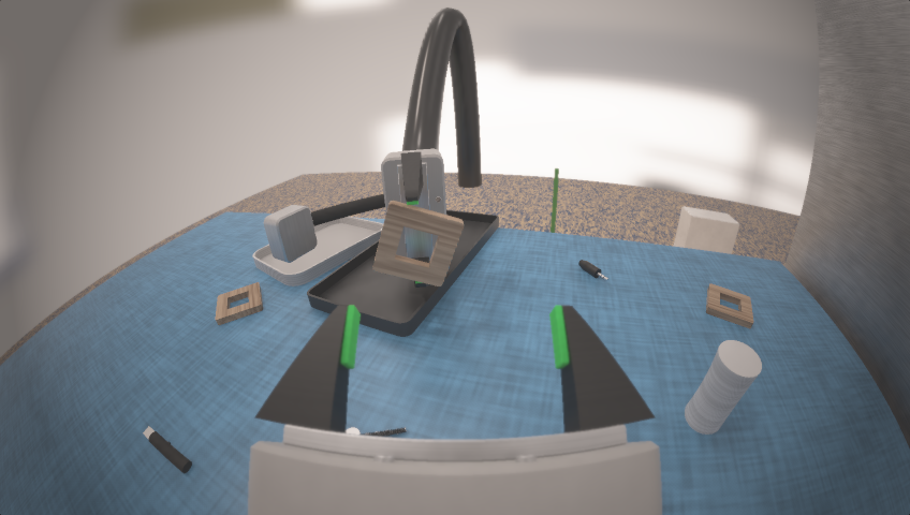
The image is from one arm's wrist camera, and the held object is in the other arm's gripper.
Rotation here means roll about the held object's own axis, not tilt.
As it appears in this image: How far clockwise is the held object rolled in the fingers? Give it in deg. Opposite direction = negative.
21

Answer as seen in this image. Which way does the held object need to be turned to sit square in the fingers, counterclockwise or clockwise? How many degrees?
Counterclockwise, 21°

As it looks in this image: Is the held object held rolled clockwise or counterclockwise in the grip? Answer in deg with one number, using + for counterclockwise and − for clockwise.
-21

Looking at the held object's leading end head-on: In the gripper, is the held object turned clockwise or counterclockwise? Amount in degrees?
Clockwise, 21°
